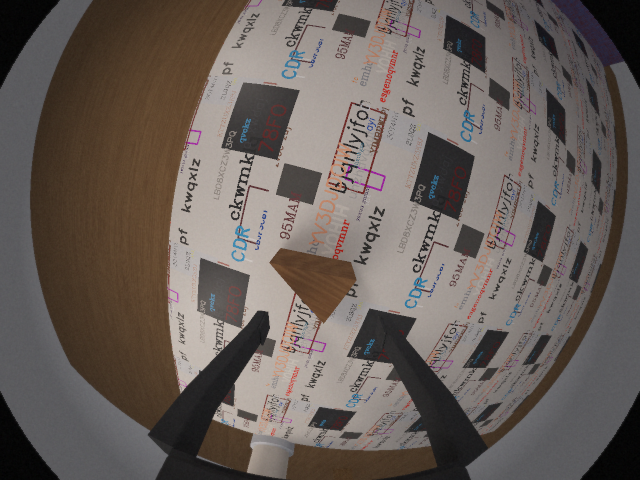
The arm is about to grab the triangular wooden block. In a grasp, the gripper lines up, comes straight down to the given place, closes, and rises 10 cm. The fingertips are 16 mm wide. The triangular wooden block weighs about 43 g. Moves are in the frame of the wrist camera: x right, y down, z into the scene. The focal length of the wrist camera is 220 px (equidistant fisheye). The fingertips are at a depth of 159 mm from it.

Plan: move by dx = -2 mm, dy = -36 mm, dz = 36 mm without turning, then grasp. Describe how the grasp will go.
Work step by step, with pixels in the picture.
Open fingertips: (274, 268) and (366, 271)
Their height above the table: 20 mm
Way in: clear.
The fingers overlap it by 25 mm from their tips.
Width at the pads: 62 mm
Once gripped, the pads press on it about 15° from head-on.
Weight: about 43 g
Center of mass: (317, 279), 10 mm horizontally from the middle of where it's gripped
The pads can hold that.
Answer: It's held firmly, and lifts cleanly.
